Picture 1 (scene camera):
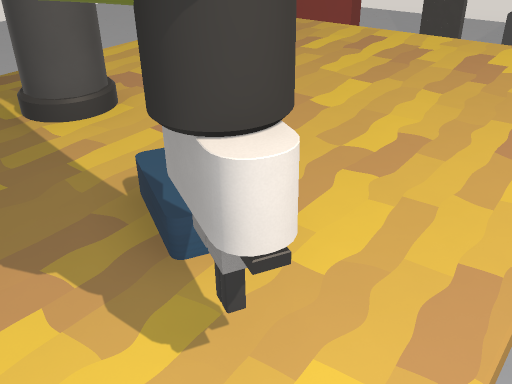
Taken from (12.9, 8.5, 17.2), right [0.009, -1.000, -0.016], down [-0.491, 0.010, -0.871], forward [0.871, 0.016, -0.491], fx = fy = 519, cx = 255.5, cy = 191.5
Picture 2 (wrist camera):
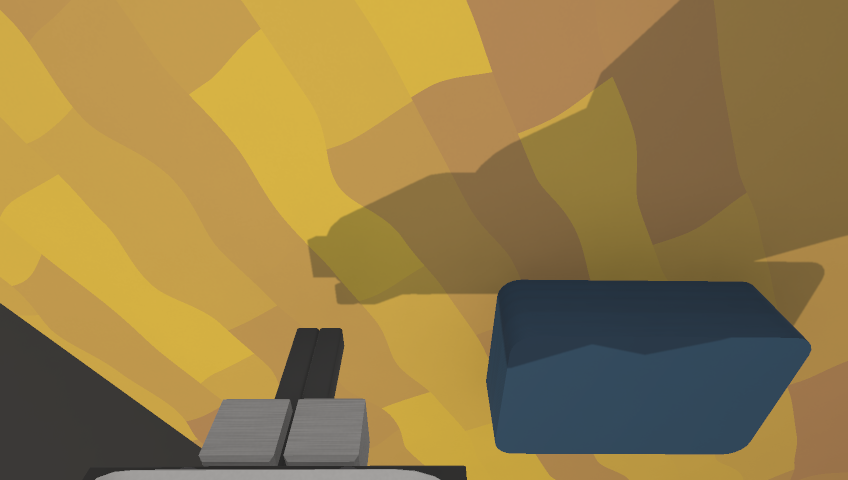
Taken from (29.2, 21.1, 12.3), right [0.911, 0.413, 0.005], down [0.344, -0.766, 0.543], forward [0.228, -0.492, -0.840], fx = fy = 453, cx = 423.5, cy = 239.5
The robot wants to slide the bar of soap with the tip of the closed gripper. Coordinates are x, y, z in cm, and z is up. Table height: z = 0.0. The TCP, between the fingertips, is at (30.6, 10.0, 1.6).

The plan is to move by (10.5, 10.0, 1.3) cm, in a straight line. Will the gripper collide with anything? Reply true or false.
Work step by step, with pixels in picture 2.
Path of the gripper's tip: (320, 338) to (845, 232)
Height above the table: 1.6 cm to 3.0 cm
Nothing is in the way.
Answer: false
